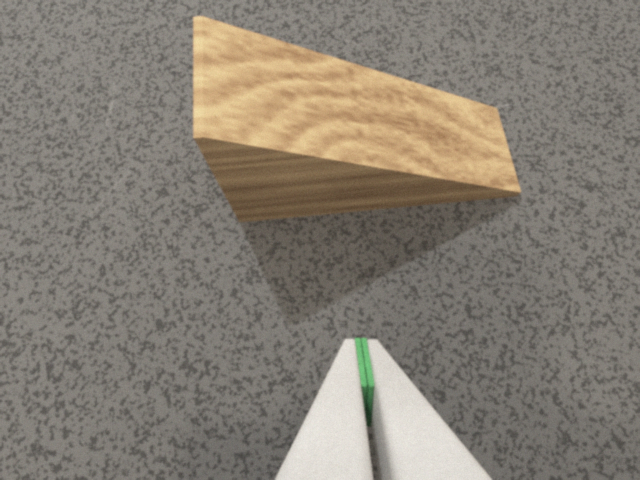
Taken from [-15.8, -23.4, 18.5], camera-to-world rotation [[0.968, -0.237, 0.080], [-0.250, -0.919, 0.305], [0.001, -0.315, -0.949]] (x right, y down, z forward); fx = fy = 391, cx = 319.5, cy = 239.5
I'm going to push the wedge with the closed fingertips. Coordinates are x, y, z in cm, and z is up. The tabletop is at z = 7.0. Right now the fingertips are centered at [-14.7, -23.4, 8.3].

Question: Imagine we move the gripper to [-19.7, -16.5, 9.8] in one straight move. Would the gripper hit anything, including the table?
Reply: No

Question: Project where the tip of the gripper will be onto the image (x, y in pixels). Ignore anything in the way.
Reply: [104, 134]

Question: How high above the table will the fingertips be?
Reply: 2.8 cm

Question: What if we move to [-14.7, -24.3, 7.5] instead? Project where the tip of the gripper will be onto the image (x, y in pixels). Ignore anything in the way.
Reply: [367, 395]

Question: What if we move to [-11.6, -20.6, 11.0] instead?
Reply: [479, 183]
